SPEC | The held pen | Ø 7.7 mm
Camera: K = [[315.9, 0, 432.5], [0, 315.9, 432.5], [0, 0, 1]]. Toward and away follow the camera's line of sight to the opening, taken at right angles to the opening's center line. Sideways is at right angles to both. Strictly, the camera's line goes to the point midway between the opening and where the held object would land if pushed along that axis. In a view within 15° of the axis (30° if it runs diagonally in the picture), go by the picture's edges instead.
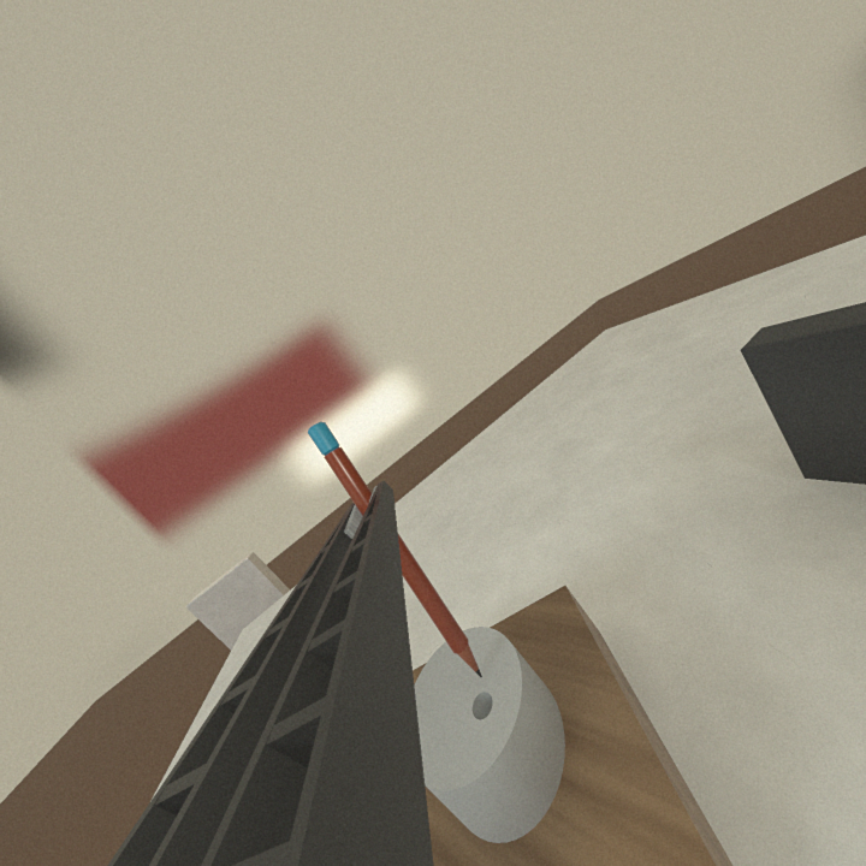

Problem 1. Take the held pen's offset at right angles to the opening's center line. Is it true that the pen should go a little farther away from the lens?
No
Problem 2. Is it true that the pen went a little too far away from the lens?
Yes
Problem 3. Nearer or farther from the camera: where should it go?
nearer
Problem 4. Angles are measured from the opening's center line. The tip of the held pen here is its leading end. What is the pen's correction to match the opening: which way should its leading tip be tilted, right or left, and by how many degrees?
Right, 6.7 degrees
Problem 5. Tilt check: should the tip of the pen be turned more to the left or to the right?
right
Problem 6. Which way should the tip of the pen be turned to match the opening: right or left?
Right
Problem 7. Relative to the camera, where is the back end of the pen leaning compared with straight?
Away from the camera
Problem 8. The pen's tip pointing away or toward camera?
toward
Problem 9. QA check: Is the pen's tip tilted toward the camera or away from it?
The tip is tilted 4.8° toward the camera.
